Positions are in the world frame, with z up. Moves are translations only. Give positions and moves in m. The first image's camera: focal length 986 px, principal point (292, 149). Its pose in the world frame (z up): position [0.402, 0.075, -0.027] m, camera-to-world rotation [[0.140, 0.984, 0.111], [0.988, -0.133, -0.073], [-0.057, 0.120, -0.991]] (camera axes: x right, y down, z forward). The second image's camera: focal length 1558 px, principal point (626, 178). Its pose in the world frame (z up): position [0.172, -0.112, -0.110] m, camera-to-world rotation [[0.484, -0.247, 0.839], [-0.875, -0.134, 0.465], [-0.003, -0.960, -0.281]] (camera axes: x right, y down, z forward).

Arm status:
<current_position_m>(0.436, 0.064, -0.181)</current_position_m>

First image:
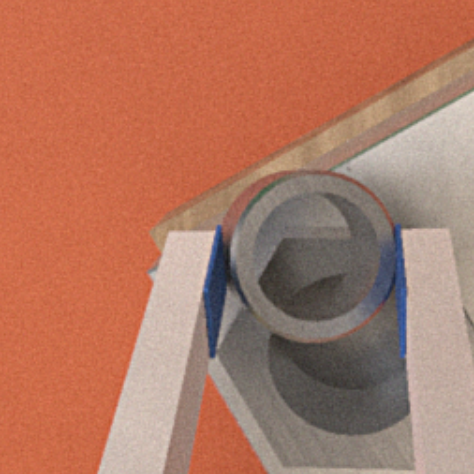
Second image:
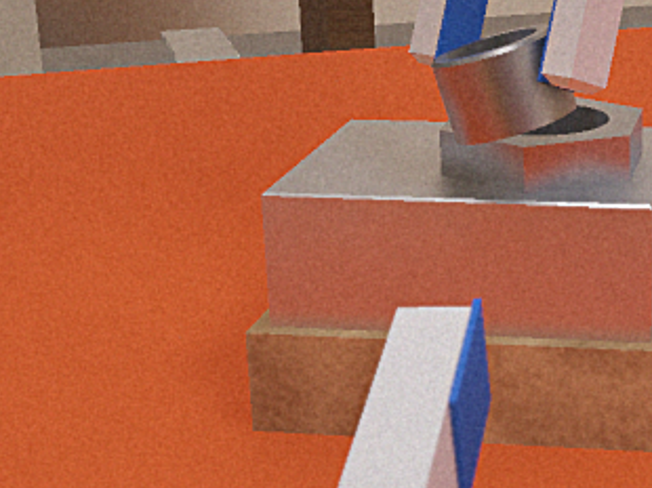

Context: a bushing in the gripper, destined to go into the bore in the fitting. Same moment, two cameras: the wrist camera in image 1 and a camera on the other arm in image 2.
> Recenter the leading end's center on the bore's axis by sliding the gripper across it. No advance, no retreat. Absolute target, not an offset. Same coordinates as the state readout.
(0.457, 0.071, -0.181)
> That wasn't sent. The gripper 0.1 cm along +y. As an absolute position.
(0.436, 0.065, -0.181)
